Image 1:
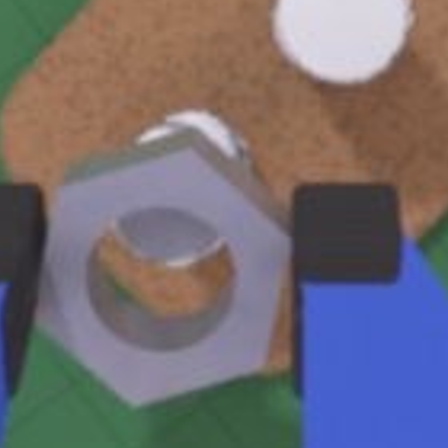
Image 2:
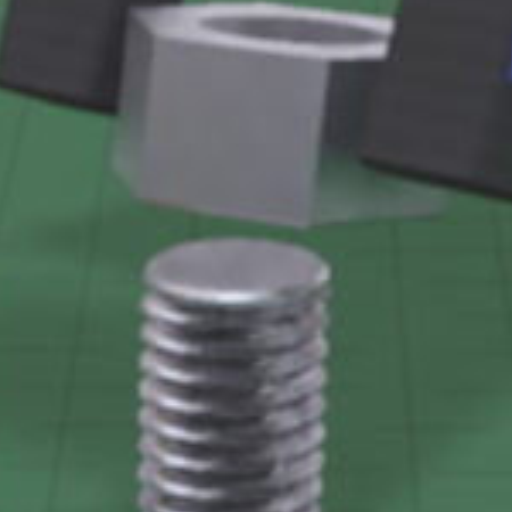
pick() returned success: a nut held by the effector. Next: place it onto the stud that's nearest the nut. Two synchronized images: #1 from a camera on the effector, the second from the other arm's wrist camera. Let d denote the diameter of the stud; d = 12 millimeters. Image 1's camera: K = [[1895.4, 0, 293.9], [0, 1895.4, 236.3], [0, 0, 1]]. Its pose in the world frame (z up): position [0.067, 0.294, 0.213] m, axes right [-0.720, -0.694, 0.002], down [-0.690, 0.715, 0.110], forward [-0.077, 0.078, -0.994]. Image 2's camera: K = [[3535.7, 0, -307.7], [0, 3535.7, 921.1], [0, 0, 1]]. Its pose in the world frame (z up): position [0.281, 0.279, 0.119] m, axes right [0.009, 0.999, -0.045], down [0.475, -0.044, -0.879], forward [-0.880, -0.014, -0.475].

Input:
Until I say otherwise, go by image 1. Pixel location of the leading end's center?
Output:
(168,247)
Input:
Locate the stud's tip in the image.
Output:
(172,200)
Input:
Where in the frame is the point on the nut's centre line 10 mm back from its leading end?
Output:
(161,279)
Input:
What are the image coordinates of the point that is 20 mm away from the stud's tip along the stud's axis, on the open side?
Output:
(155,224)
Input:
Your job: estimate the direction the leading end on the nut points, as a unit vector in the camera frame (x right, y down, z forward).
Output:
[0.00, -0.25, 0.97]
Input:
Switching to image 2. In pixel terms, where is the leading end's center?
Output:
(274,193)
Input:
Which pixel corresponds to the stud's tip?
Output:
(236,265)
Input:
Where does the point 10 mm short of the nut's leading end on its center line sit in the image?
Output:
(293,33)
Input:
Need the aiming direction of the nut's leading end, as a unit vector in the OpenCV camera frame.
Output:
[-0.06, 0.92, 0.38]
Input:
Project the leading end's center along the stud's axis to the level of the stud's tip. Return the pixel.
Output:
(272,251)
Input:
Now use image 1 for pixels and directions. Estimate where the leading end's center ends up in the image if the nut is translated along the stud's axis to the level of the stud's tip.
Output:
(171,242)
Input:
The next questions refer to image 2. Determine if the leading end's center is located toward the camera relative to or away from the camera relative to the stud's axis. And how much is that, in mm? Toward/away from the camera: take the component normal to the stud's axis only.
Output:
away, 2.9 mm
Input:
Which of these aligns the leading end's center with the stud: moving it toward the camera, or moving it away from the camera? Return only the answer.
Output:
toward
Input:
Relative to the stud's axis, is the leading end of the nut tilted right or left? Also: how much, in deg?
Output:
left, 5°
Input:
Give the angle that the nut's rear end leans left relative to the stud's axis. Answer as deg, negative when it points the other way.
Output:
-5
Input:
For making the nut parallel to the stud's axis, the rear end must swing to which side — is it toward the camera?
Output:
yes
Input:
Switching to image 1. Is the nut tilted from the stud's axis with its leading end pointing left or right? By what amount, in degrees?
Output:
0°
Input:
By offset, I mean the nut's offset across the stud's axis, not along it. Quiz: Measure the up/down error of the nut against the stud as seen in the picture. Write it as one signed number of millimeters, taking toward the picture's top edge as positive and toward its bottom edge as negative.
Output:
-3.7 mm
